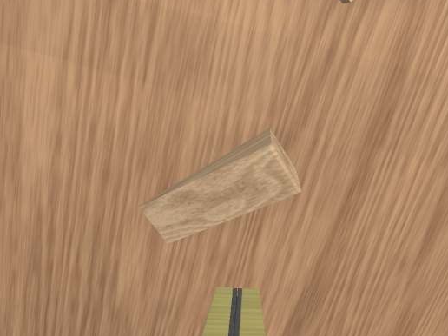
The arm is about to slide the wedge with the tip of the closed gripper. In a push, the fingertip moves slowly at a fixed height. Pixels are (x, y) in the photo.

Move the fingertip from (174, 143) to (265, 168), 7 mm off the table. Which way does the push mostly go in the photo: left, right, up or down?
right

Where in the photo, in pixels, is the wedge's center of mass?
(233, 184)

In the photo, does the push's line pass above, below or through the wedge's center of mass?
Above it

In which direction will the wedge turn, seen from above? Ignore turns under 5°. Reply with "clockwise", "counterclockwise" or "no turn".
clockwise
